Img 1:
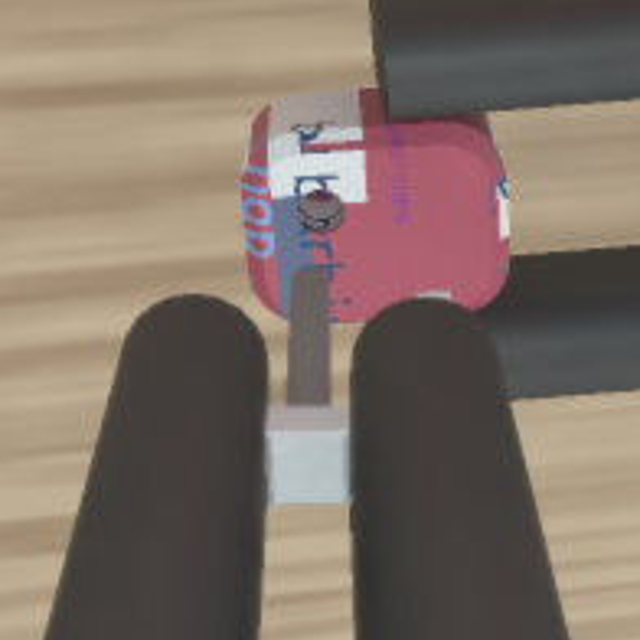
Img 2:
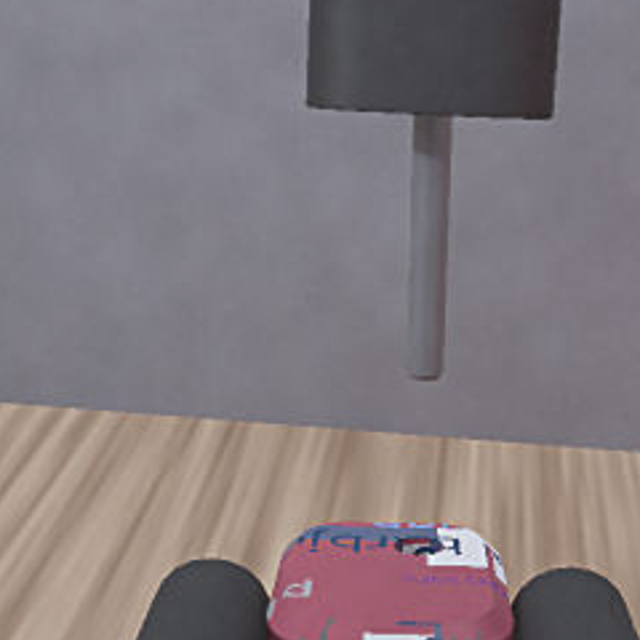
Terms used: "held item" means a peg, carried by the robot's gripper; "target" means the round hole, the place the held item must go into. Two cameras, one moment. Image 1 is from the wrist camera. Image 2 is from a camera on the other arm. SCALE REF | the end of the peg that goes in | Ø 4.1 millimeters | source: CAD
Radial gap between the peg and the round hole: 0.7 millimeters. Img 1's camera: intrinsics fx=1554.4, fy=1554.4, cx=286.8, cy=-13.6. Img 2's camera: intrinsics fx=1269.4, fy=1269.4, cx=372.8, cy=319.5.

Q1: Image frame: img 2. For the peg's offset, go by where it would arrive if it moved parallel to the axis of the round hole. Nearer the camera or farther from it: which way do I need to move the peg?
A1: Nearer the camera.
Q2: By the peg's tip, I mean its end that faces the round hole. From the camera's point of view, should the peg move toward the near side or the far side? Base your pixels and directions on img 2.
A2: Toward the near side.
